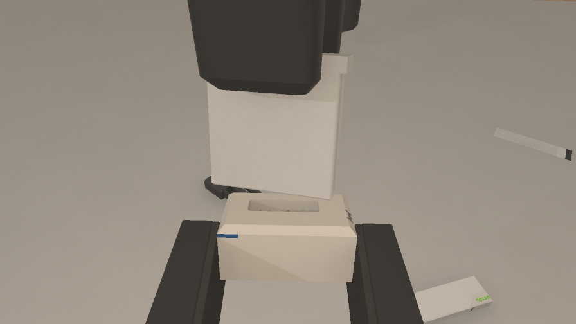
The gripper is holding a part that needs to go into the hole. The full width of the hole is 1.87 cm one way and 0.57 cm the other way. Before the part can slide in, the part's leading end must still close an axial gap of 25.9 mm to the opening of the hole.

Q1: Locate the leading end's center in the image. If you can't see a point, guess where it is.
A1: (273, 186)
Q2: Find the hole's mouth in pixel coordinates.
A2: (283, 205)
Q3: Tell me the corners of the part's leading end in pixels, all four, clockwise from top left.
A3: (210, 184), (225, 173), (337, 187), (331, 201)
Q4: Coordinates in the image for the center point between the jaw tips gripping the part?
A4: (276, 84)
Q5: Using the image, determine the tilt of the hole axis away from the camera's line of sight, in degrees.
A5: 58°
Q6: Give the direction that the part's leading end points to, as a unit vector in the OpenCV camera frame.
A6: [-0.03, 0.94, 0.33]
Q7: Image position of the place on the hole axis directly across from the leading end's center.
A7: (285, 112)
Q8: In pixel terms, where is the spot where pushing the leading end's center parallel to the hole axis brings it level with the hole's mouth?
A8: (273, 314)
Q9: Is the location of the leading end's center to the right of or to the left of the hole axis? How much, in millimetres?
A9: left, 2 mm
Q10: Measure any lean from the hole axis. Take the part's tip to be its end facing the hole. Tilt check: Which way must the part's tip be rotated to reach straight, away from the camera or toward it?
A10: The tip must be rotated 6° away from the camera.
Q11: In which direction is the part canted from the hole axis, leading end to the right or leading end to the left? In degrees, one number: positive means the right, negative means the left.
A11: 0
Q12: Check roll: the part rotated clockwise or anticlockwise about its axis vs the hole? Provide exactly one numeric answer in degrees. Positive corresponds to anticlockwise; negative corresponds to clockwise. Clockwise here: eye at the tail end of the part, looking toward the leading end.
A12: -16
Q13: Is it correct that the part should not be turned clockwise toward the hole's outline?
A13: Yes
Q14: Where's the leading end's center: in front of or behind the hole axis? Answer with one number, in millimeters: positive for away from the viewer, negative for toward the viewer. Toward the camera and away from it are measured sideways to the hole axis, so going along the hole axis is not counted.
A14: -37
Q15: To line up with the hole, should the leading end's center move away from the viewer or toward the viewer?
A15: away
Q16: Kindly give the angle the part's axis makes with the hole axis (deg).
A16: 6°
